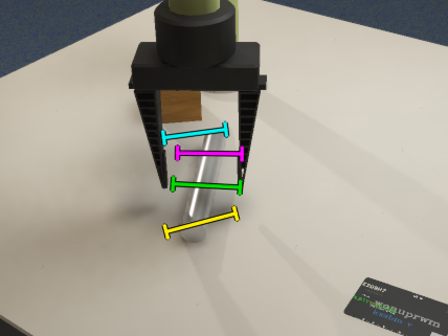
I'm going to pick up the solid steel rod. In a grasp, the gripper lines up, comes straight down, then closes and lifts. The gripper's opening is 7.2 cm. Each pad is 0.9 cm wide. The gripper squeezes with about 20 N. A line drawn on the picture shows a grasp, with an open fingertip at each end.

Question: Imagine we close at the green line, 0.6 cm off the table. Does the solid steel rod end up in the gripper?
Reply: Yes
